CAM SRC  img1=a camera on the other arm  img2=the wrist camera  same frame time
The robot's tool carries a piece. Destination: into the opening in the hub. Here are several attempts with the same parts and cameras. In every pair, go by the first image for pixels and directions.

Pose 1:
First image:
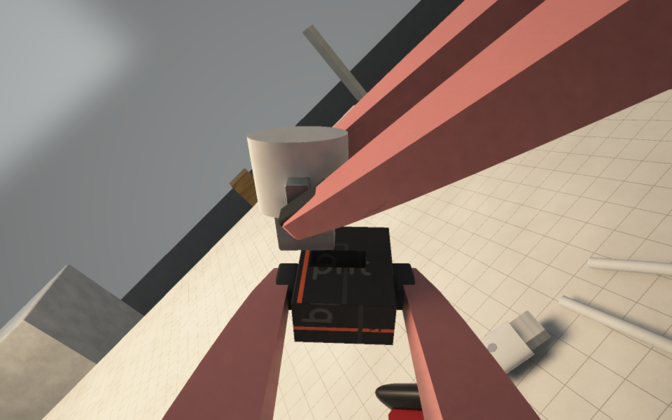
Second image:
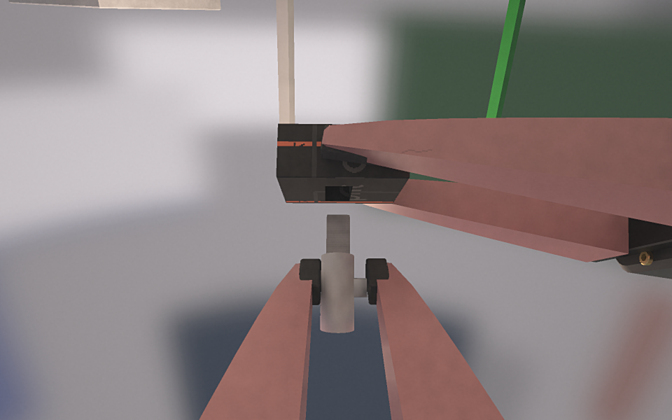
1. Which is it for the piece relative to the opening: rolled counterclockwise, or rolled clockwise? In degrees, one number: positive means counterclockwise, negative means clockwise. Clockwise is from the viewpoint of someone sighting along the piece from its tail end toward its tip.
1
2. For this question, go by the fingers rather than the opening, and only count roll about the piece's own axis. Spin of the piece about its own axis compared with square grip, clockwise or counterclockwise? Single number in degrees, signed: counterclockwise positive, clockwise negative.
0
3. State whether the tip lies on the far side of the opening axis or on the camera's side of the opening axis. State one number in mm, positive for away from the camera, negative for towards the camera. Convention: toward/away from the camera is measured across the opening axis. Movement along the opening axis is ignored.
1
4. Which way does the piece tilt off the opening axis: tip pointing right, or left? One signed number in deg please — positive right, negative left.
2
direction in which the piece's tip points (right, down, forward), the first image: [0.04, 0.84, 0.54]

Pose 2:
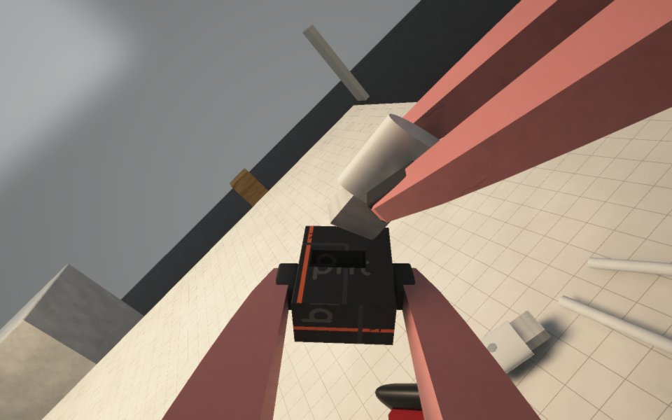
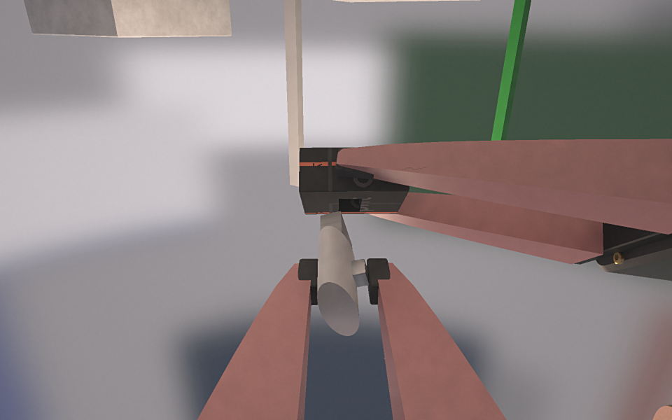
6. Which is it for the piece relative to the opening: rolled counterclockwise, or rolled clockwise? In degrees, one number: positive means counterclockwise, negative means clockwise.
15
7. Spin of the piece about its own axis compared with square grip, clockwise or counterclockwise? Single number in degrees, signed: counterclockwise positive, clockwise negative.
15
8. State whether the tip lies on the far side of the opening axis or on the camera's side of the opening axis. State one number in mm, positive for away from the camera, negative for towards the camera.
5
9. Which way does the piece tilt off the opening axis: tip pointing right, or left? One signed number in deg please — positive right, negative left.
-35
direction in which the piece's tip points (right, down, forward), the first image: [-0.56, 0.67, 0.49]

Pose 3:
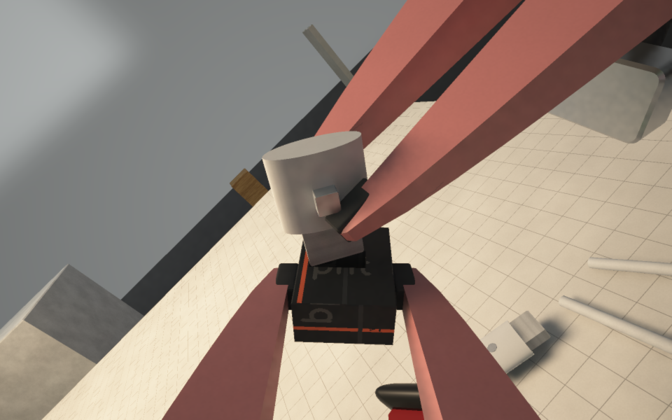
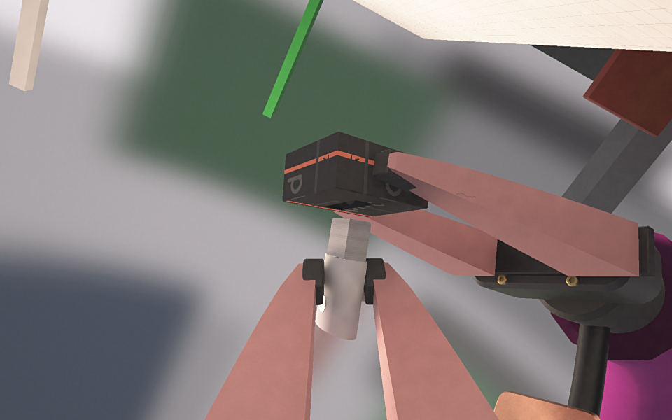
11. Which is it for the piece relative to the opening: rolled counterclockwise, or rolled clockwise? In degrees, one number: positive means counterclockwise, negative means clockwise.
16
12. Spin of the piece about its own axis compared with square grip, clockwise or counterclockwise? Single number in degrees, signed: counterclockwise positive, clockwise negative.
-19
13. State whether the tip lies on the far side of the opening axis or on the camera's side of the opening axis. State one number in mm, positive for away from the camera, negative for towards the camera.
-2
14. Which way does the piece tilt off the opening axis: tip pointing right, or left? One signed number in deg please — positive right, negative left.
9
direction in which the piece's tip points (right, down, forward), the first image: [0.16, 0.83, 0.54]

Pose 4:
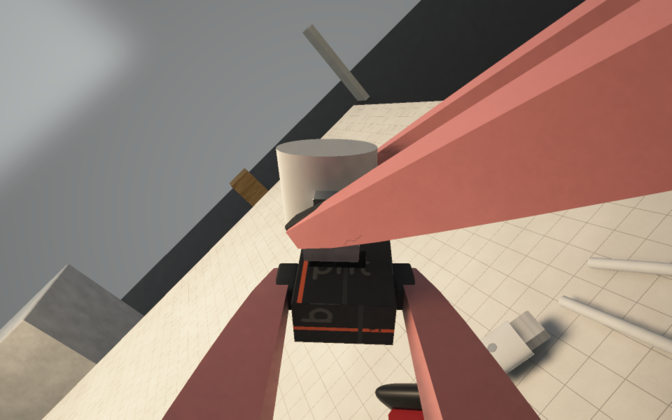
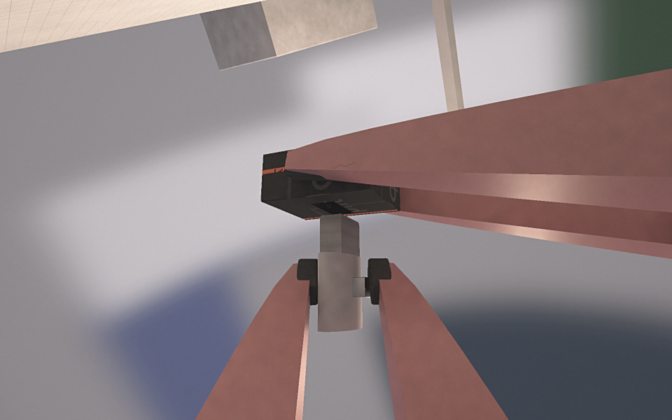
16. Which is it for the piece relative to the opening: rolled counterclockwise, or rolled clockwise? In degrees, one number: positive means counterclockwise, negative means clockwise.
-2
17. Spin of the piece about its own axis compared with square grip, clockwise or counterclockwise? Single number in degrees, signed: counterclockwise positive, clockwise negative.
23
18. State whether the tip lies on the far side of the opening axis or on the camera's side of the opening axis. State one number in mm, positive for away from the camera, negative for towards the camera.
-2
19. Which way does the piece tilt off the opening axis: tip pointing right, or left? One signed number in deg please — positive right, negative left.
2
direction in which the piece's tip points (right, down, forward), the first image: [0.04, 0.83, 0.55]

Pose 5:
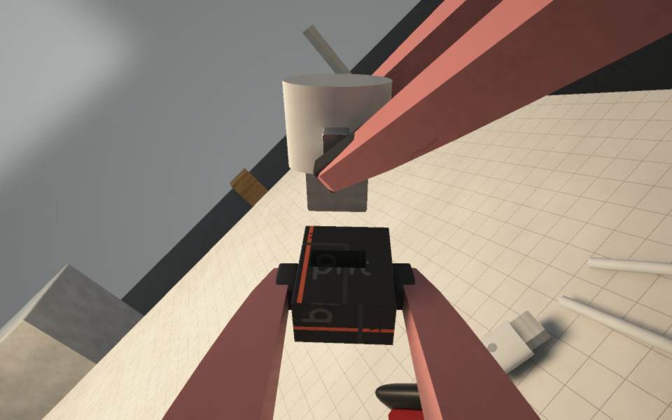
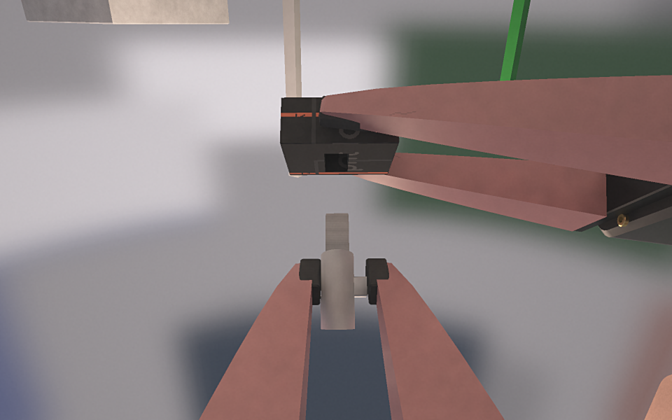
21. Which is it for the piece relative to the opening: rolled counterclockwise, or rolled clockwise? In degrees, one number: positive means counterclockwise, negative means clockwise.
0
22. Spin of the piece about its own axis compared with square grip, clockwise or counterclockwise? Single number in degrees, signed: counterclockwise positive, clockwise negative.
0
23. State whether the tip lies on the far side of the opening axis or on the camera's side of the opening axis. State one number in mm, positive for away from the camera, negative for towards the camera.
0
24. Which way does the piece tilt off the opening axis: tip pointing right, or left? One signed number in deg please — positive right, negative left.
0
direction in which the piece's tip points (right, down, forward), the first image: [0.01, 0.83, 0.55]

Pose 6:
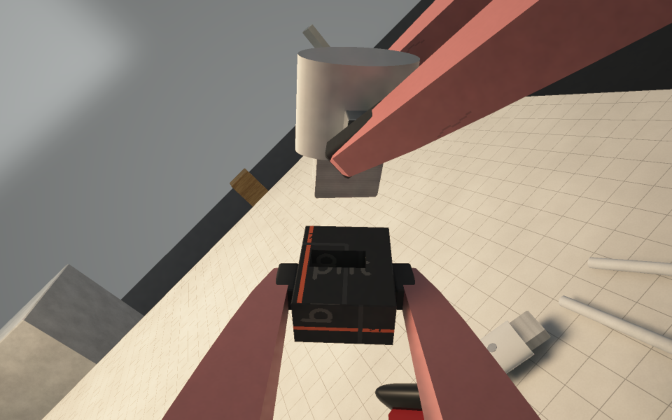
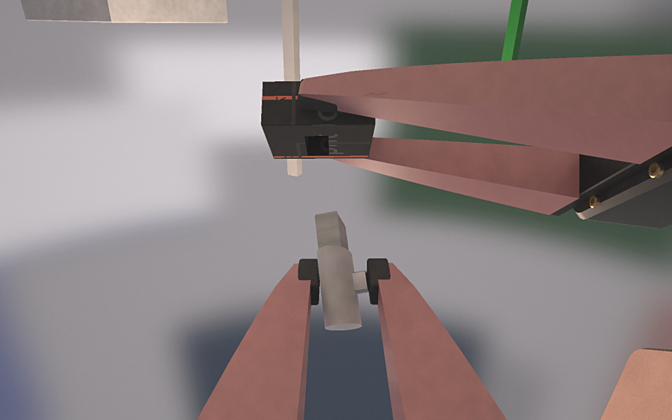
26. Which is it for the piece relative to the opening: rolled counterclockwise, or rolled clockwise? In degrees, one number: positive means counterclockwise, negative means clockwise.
11
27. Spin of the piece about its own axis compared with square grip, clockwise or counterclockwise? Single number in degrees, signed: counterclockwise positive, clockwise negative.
11
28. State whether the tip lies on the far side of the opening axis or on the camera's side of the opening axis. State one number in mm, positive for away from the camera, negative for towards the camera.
-5
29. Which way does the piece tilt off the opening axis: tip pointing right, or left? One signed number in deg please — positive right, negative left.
-5
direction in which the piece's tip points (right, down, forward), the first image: [-0.08, 0.76, 0.65]
